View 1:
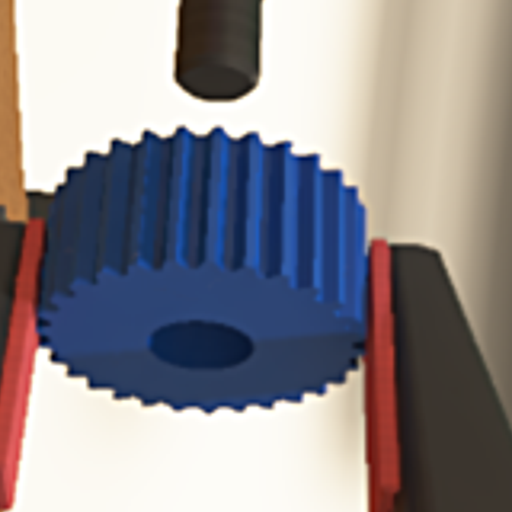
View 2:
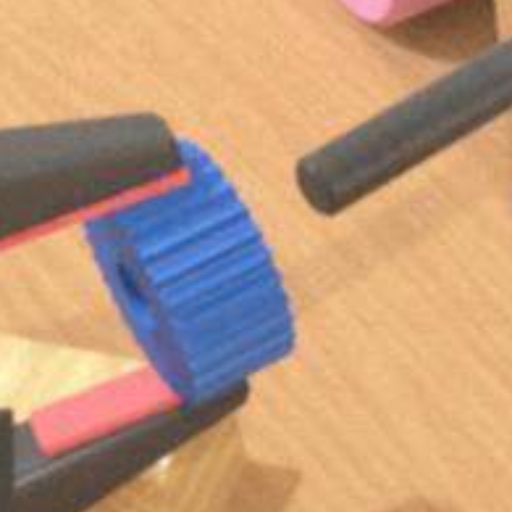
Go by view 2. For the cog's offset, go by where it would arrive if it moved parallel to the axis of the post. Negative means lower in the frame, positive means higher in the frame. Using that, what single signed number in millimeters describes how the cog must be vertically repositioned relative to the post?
+1.6 mm
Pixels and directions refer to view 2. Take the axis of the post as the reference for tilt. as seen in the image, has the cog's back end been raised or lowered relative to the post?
it's been raised.
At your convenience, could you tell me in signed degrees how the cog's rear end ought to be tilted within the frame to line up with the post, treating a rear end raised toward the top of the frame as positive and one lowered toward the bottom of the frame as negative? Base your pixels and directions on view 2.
-4°
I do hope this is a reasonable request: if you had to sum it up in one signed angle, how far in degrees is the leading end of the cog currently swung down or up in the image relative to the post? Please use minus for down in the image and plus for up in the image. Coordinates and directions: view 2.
-4°
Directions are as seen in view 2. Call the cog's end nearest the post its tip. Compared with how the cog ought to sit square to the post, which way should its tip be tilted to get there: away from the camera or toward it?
Away from the camera
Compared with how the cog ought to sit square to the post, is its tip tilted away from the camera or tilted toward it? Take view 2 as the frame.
Toward it
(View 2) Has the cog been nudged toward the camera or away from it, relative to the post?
Toward it
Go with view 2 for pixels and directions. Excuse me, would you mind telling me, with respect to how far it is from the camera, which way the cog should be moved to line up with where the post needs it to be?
Farther from the camera
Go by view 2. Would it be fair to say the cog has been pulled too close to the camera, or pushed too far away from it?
pulled
